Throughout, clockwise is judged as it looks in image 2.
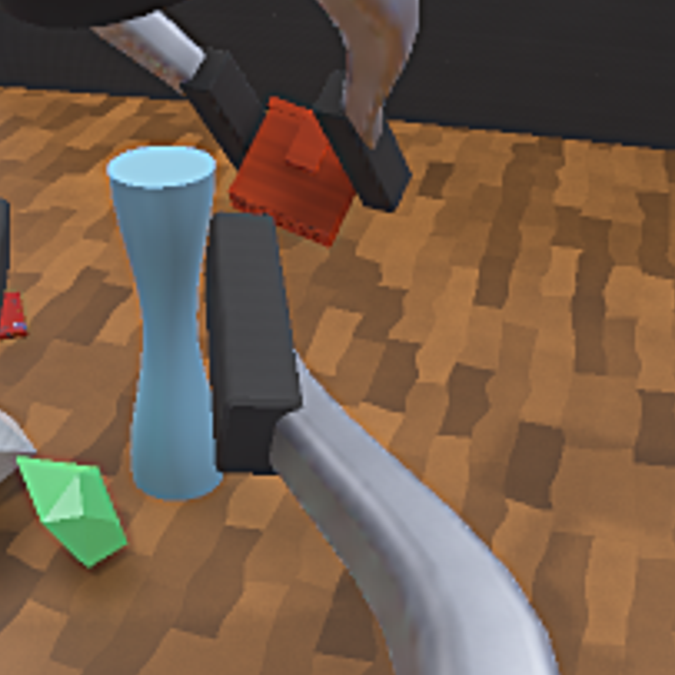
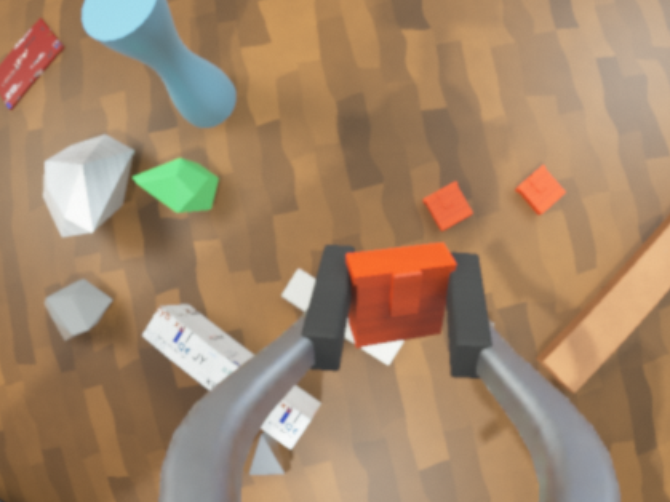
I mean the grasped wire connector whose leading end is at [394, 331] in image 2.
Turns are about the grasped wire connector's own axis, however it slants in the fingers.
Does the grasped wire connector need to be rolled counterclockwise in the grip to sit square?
No
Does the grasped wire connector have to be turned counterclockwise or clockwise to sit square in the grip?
Clockwise
